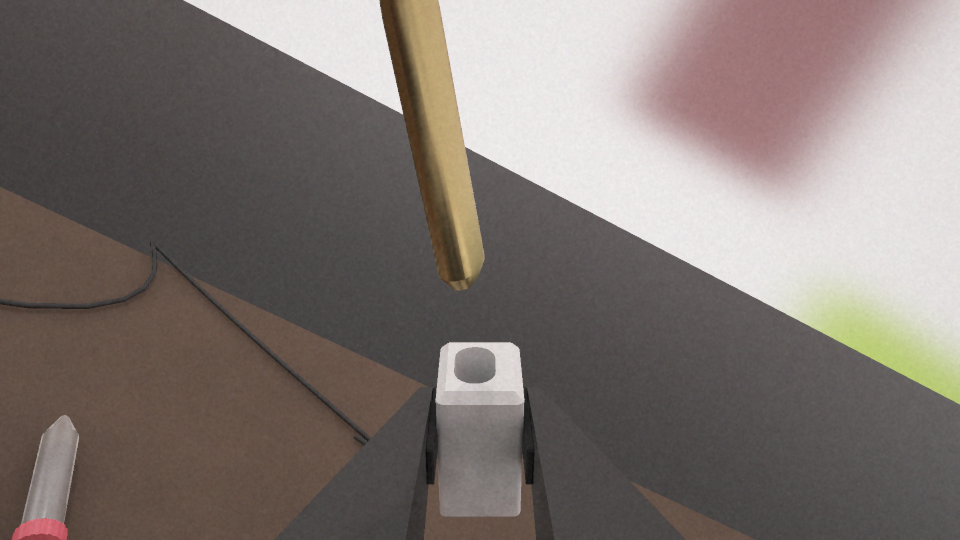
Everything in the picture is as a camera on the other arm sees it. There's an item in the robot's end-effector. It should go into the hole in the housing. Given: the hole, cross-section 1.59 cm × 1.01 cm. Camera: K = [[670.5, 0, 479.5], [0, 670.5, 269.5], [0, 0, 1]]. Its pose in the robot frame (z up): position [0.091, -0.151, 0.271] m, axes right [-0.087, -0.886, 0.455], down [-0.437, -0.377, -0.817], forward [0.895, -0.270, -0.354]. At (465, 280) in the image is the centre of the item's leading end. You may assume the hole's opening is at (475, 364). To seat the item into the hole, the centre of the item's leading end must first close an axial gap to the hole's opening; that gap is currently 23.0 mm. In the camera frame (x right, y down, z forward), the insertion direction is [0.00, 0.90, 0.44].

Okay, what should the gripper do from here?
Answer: Tilt the item's rear end 9 degrees right and 3 degrees farther from the camera, pivoting on its leading end. Turn it 24 degrees counterclockwise, as seen from its rear end. Move the item 2.2 mm right. Then slide it straight in.
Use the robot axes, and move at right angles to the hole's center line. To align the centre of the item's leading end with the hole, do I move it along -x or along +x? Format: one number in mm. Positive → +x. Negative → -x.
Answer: -0.3
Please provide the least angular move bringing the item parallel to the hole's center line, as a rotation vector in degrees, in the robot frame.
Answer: [9, 2, -1]
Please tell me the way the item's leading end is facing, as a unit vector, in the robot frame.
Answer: [0.03, -0.60, -0.80]
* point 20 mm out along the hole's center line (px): (474, 292)
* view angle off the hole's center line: 56 degrees
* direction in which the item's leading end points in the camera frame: [0.16, 0.87, 0.47]
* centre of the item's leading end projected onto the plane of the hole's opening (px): (466, 364)
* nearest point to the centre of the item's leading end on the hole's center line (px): (474, 281)
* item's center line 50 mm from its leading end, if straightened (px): (462, 55)
